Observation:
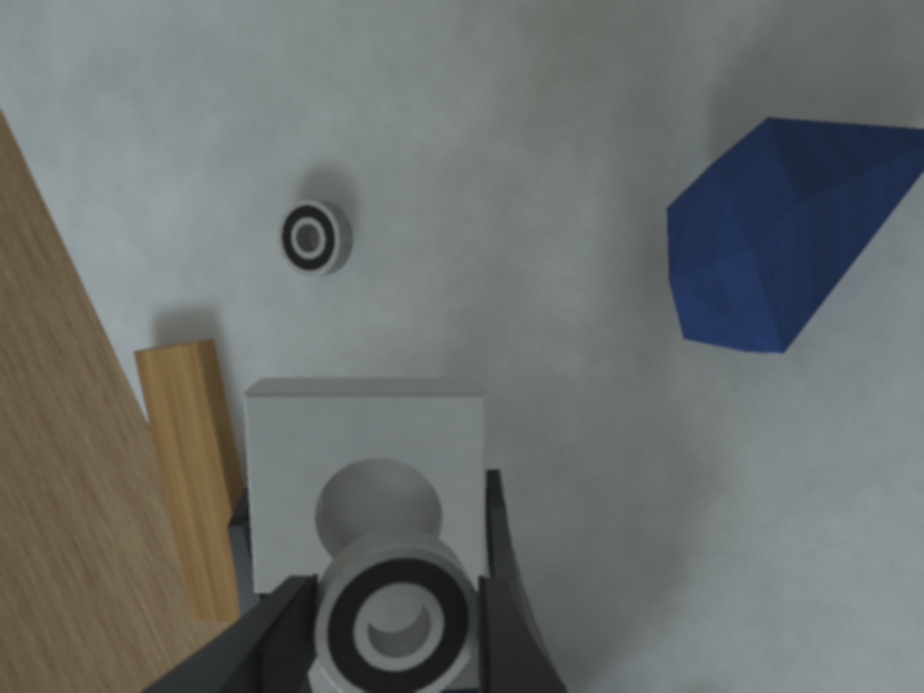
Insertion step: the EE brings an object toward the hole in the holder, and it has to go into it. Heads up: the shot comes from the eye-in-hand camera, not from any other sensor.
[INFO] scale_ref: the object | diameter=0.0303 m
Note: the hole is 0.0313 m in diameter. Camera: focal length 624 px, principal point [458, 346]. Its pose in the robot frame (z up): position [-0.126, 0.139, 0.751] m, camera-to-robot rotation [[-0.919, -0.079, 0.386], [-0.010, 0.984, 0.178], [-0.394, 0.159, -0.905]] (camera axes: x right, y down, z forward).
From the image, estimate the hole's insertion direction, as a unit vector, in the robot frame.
[0.42, 0.00, -0.91]

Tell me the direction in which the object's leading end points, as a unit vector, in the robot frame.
[0.58, 0.11, -0.80]

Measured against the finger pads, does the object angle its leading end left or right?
Left

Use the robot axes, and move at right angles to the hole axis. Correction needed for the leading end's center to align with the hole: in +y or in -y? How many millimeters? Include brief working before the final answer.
Move right ≈ -6.2 mm, along [-0.89, 0.16, -0.41]
Move away from the camera ≈ -1.1 mm, along [0.15, 0.99, 0.07]
y: -6.2 × 0.16 + -1.1 × 0.99 = -2.1 mm
Final answer: 2.1 mm -y

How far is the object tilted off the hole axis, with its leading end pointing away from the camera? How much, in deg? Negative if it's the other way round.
+8

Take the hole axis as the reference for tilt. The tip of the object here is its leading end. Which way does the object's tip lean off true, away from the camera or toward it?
Away

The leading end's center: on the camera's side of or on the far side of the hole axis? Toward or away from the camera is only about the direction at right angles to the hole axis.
Far side

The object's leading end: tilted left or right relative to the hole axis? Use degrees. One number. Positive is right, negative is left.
-10

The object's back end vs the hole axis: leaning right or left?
Right
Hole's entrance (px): [378, 518]
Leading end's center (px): [393, 603]
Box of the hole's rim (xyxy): [315, 458, 442, 576]
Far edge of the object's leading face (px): [382, 678]
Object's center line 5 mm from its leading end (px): [396, 616]
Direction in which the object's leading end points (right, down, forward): [-0.22, -0.07, 0.97]

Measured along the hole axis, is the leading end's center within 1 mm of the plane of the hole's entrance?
No
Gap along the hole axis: 32.5 mm
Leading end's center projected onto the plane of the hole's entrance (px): [403, 526]
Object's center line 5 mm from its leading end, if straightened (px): [391, 619]
